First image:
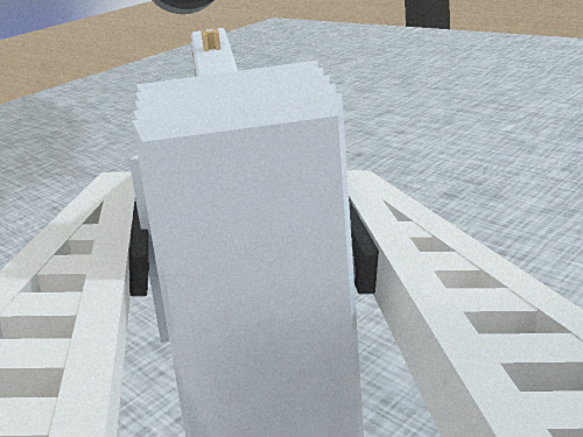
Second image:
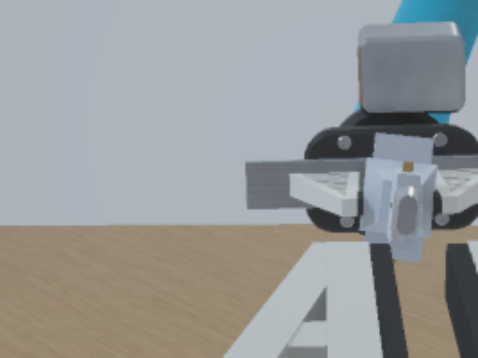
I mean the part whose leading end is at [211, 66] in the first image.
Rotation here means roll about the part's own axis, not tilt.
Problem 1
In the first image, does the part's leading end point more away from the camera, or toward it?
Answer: Away

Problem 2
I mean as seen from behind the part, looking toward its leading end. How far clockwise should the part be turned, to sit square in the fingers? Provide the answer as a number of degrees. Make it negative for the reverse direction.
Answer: 7.7

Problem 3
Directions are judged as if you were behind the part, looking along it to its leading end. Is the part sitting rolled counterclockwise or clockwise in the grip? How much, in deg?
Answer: Counterclockwise, 7.7 degrees

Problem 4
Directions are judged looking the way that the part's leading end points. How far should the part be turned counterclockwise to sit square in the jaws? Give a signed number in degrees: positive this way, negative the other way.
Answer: -7.7

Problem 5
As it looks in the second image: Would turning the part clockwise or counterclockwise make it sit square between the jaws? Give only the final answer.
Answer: Counterclockwise
